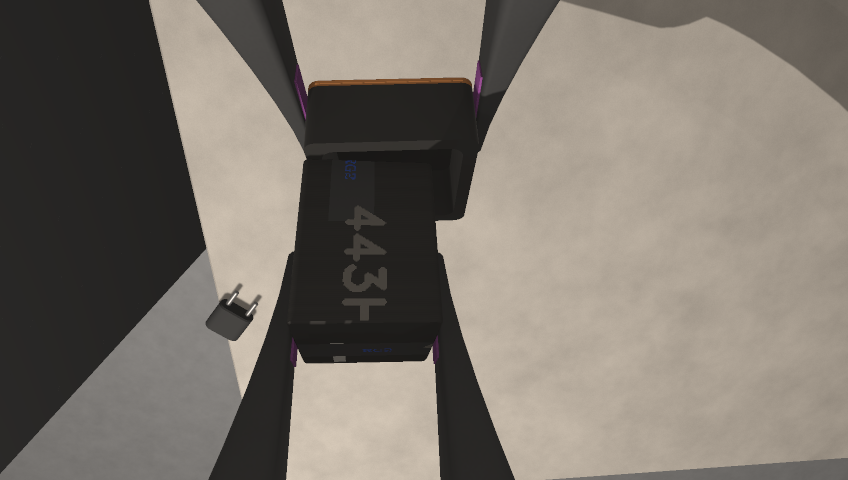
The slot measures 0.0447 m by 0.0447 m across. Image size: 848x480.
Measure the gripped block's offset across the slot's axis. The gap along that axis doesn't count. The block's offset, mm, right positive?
-9 mm

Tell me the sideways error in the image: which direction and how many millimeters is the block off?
Left, 9 mm

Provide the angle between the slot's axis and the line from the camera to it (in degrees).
59°

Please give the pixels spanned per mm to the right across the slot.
2.8

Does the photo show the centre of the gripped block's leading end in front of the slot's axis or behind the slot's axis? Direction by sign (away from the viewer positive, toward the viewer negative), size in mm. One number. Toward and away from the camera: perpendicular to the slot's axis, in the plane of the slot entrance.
1

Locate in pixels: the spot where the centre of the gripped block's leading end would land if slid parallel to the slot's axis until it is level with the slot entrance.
(368, 189)

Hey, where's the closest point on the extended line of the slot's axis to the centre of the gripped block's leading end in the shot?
(395, 195)

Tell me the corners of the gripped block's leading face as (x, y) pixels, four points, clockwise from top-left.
(304, 158), (430, 163), (417, 226), (316, 225)

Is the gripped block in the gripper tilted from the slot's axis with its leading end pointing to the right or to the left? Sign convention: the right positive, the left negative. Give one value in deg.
0

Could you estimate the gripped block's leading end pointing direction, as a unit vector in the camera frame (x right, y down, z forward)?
[-0.05, -0.87, 0.49]

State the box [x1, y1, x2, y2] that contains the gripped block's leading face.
[304, 158, 430, 226]

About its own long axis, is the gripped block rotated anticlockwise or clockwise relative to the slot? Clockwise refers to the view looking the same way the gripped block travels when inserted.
clockwise

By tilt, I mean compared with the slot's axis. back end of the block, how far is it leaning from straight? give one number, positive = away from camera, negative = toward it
-5°

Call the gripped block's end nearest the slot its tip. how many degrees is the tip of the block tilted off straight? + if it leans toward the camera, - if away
-5°

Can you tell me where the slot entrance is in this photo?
(395, 188)

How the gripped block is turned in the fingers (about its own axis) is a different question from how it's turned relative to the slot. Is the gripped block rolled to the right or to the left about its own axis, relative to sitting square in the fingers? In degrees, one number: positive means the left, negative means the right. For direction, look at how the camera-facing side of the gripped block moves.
0

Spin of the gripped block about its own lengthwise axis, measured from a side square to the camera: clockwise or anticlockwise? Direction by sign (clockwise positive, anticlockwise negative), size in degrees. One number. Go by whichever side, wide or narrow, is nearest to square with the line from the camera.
0

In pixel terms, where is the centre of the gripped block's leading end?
(368, 197)

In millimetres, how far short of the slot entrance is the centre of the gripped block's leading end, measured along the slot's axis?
3 mm
